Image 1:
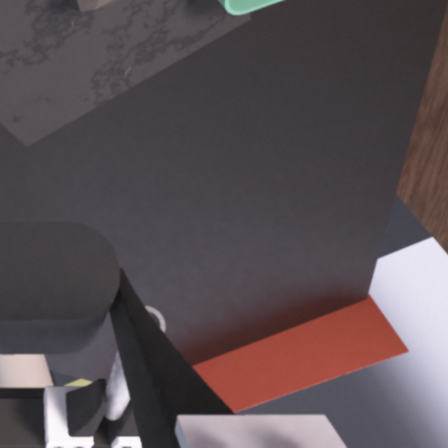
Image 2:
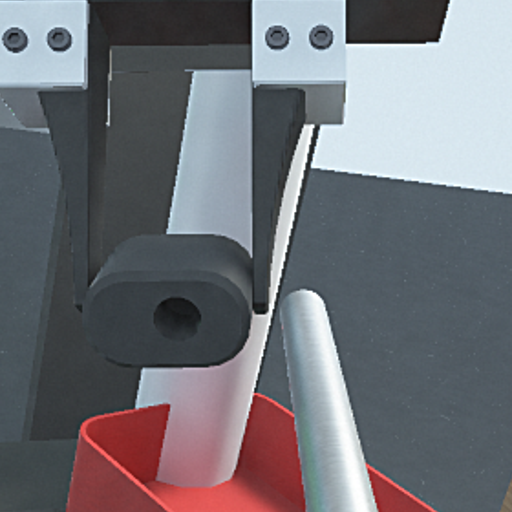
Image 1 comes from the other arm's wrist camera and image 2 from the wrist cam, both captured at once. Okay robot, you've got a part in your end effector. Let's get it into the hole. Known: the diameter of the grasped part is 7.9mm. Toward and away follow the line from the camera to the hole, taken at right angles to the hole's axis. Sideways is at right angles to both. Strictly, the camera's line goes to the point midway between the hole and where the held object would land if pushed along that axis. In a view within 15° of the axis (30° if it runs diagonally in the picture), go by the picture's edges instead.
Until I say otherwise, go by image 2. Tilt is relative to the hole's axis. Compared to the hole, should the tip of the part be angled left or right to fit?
Right.

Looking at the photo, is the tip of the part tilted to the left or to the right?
To the left.

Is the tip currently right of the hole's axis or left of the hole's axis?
Right

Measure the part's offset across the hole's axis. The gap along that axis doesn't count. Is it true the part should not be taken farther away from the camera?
No

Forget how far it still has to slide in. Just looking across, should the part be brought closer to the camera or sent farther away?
farther away
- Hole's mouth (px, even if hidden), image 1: (41, 315)
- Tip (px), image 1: (146, 324)
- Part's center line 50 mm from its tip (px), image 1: (124, 378)
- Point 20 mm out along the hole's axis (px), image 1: (38, 342)
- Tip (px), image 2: (302, 311)
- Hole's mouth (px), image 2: (177, 319)
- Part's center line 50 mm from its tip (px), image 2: (331, 458)
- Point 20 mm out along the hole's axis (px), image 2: (160, 367)
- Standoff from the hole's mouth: 1.2 mm
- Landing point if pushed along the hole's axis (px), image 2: (302, 308)
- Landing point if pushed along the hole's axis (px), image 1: (147, 322)

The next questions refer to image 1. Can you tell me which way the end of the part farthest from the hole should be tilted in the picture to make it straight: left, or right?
Left

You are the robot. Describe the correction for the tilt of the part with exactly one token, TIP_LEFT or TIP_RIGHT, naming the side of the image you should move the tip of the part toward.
TIP_RIGHT
